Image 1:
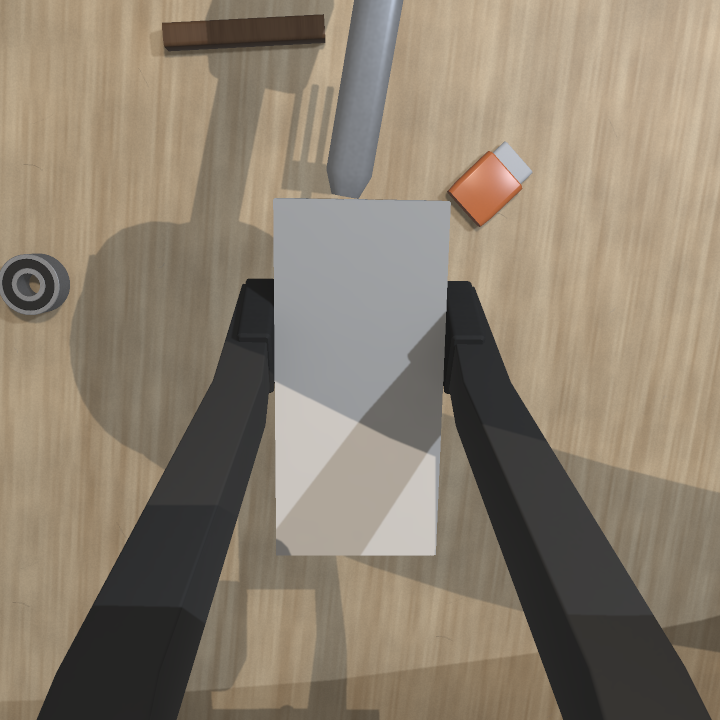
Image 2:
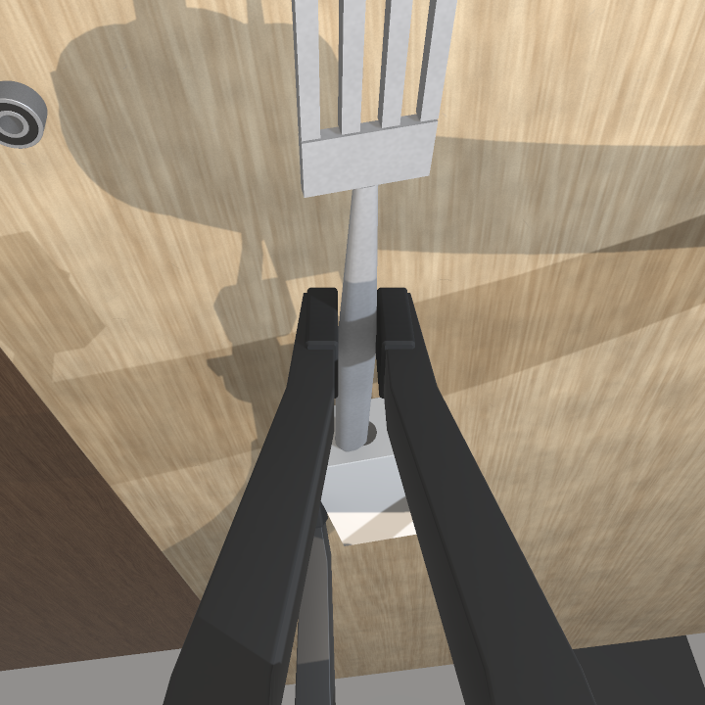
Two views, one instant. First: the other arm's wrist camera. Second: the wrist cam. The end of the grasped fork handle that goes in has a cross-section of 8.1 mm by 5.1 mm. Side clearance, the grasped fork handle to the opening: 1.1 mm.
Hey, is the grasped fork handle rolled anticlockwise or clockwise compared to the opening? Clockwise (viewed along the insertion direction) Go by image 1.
anticlockwise
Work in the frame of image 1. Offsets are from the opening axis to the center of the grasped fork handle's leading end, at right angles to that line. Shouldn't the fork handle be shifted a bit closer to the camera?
No
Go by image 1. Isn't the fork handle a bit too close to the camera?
Yes
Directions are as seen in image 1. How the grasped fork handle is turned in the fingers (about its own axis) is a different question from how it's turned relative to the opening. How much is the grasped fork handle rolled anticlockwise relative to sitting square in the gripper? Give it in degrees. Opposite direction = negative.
14
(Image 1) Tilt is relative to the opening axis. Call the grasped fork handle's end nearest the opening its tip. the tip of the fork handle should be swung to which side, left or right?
right
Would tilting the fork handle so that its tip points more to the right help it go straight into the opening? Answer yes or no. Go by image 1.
yes
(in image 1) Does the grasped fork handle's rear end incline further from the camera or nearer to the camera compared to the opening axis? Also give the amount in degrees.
2° nearer
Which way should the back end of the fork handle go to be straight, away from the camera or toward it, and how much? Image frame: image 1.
Away from the camera, 2 degrees.
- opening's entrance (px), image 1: [355, 199]
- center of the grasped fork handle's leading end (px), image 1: [345, 196]
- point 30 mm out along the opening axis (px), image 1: [358, 20]
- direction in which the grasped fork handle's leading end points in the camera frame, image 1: [-0.18, 0.95, 0.24]
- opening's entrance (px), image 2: [357, 433]
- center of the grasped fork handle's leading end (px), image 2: [350, 445]
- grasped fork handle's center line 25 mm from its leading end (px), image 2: [353, 401]
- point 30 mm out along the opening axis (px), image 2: [339, 377]
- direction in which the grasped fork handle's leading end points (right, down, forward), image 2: [-0.02, 0.51, 0.86]
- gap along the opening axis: 0.5 mm
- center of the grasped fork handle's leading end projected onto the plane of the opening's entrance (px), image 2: [351, 446]
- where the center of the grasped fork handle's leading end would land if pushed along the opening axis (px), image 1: [345, 199]
